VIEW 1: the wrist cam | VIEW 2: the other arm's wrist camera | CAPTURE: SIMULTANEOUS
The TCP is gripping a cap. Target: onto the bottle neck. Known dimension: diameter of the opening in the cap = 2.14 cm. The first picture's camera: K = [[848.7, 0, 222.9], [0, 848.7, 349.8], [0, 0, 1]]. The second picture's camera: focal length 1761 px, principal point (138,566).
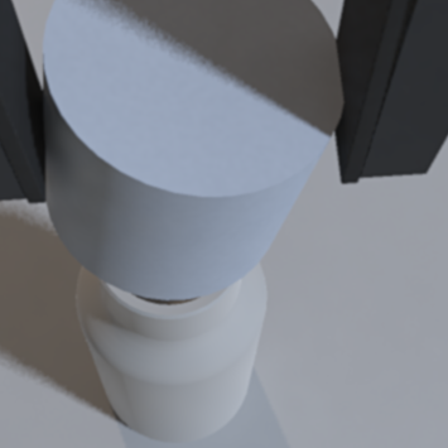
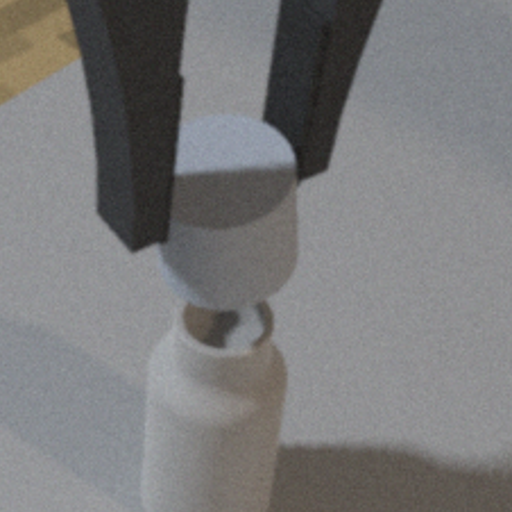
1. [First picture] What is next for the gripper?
Tilt the cap's top 9 deg left, pivoting on its bottom. Shift the cap 1 mm away from the camera. Then slide it straight on.
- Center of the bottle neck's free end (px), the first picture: (168,246)
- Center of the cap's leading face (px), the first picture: (165,190)
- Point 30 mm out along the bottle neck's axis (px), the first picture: (160,115)
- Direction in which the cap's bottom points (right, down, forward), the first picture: [-0.19, 0.31, 0.93]
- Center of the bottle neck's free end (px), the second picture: (224,317)
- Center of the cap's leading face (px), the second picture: (227,254)
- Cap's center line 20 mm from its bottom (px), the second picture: (221,182)
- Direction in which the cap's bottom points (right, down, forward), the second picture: [0.10, 0.49, 0.87]
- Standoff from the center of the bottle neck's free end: 17 mm
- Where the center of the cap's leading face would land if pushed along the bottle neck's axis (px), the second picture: (221,315)
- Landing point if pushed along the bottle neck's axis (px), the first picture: (169,252)
